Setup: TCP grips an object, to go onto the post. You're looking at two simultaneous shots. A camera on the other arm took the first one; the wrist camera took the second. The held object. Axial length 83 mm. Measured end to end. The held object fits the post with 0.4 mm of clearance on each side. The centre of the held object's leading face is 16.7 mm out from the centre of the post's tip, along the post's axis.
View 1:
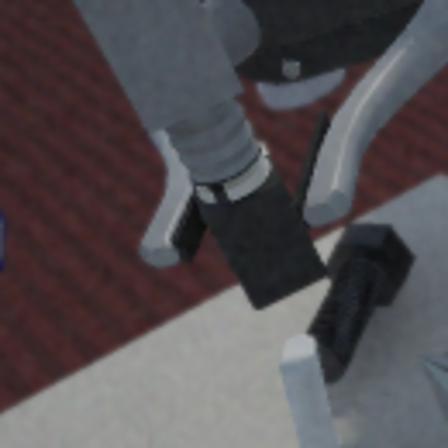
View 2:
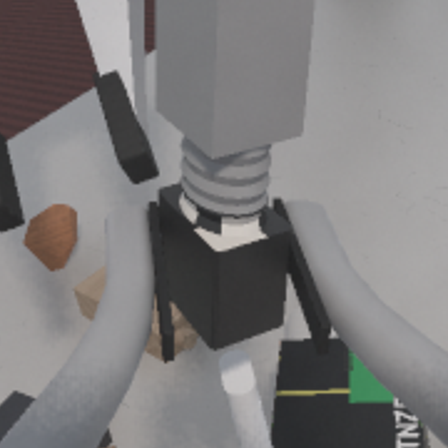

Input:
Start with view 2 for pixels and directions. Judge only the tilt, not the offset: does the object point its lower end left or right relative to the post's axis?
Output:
left
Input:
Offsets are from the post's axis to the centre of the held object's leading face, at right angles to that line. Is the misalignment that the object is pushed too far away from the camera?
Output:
No
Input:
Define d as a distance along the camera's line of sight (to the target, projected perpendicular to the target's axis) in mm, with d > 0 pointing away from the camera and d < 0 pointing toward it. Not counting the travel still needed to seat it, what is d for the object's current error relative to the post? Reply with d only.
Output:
-2.8
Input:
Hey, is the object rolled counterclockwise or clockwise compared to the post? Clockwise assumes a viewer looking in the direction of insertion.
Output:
counterclockwise
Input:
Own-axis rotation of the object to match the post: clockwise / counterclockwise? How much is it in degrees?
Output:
clockwise, 23 deg
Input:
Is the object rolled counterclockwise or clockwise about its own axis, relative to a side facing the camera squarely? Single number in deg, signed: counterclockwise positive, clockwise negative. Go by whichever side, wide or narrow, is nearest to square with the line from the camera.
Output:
33
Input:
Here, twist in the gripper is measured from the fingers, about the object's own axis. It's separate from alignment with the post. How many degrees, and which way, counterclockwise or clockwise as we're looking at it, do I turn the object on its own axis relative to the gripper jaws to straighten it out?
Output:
23 degrees clockwise
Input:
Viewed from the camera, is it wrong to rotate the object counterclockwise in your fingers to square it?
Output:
Yes
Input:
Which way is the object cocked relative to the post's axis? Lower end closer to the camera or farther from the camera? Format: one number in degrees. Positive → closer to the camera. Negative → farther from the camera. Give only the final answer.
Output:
-3
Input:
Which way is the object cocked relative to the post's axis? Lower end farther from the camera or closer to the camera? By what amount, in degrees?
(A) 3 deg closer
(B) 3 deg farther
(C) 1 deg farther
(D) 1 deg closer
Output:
B
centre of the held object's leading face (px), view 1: [282, 269]
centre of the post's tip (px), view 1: [297, 355]
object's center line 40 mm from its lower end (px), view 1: [165, 49]
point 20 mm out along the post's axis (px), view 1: [275, 264]
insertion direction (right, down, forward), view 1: [0.08, 0.76, 0.64]
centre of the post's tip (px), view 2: [236, 371]
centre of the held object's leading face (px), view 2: [218, 303]
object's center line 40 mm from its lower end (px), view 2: [229, 73]
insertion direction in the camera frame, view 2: [0.24, 0.89, 0.39]
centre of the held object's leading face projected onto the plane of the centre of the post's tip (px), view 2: [239, 383]
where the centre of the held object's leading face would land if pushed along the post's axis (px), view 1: [300, 344]
